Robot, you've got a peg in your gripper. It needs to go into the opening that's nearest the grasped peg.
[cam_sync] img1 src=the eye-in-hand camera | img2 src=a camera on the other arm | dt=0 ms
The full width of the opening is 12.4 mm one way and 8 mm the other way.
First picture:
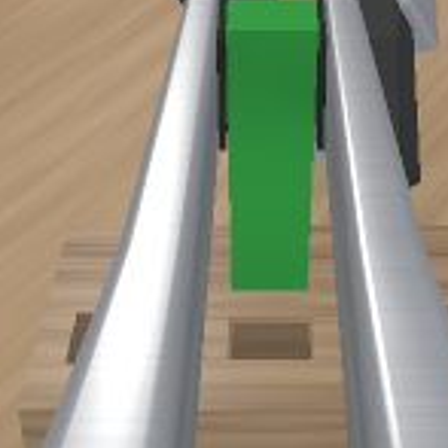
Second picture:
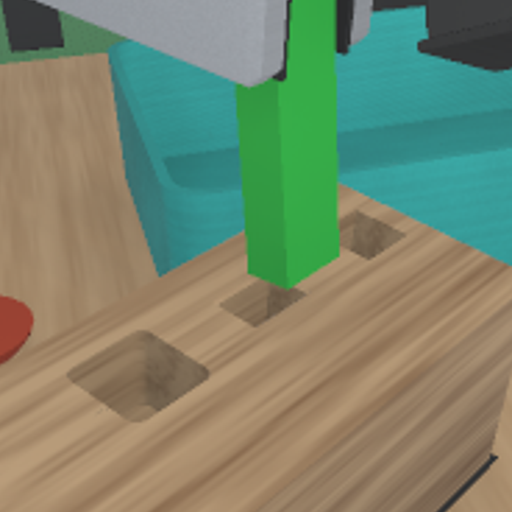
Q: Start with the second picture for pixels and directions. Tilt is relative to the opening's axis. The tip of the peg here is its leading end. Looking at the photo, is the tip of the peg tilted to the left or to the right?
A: To the right.
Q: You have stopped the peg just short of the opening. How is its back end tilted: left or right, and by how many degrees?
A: Left, 6.5°
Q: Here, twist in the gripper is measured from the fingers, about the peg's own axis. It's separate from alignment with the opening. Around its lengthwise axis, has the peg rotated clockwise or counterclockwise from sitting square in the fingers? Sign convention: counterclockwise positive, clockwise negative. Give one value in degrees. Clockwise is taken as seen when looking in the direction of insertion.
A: 0.0
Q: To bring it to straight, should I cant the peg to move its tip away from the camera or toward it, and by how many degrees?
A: Tip away from the camera, 4.6°
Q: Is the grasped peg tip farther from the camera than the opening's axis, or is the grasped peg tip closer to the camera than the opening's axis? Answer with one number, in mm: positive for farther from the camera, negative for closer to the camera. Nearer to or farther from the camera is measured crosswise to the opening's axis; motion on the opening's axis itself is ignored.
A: -3.2
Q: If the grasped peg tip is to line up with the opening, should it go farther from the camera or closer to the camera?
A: Farther
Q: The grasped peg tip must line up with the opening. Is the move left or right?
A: Left
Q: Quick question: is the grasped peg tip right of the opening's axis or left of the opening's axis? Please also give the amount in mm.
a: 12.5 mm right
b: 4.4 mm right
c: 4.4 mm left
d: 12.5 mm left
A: b
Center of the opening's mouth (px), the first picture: (270, 337)
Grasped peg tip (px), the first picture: (269, 272)
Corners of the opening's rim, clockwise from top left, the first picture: (232, 320), (309, 320), (310, 356), (231, 356)
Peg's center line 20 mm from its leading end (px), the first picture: (270, 179)
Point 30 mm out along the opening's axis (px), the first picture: (270, 181)
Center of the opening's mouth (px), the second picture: (262, 296)
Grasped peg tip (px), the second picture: (294, 265)
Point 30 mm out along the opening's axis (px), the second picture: (274, 122)
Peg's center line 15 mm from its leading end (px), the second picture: (290, 172)
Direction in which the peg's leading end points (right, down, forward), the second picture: [0.01, 0.85, 0.53]
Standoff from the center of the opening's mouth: 8.5 mm
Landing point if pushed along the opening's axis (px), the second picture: (290, 310)
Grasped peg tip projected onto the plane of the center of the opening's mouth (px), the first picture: (269, 314)
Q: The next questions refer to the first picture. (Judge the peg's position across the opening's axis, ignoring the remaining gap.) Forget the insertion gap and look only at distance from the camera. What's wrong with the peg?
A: Too far from the camera.
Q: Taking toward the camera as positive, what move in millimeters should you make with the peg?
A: 5.4 mm
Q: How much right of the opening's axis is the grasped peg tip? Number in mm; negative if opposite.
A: -0.2
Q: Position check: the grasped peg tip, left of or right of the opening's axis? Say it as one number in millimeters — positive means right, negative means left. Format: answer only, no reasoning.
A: -0.2
